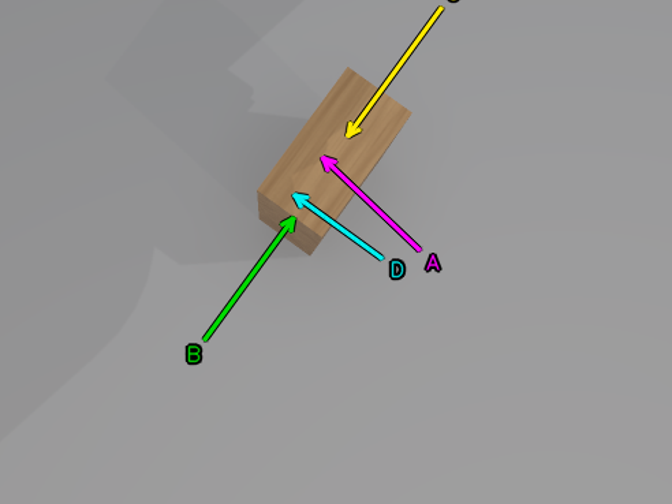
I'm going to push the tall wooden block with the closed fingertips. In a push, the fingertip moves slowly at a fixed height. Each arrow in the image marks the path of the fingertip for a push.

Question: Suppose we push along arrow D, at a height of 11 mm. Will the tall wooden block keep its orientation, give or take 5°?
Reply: No.
